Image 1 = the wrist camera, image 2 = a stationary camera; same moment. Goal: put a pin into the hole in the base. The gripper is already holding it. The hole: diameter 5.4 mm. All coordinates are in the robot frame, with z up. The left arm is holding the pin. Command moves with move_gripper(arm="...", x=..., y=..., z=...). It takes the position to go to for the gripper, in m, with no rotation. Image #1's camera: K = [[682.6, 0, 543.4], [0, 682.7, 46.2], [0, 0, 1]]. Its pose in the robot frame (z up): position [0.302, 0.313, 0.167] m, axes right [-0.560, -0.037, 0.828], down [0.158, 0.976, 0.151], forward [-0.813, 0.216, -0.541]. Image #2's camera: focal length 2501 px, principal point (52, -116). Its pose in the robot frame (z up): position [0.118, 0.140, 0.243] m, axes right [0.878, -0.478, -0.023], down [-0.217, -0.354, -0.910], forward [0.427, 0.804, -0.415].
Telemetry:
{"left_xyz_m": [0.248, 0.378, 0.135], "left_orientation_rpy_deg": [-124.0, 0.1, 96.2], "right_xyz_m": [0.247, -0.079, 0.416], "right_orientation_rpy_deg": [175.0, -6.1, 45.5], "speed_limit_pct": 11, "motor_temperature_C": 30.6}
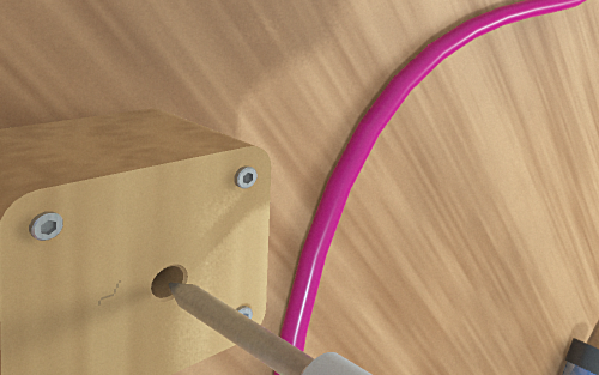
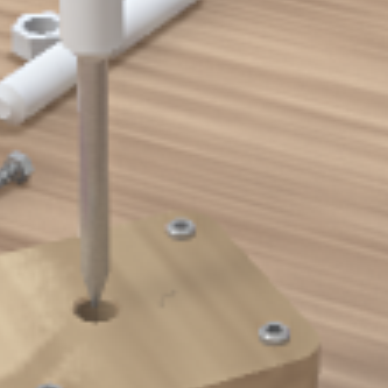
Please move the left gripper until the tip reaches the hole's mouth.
move_gripper(arm="left", x=0.248, y=0.378, z=0.135)
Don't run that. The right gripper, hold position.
move_gripper(arm="right", x=0.247, y=-0.079, z=0.416)
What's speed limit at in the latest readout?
11%
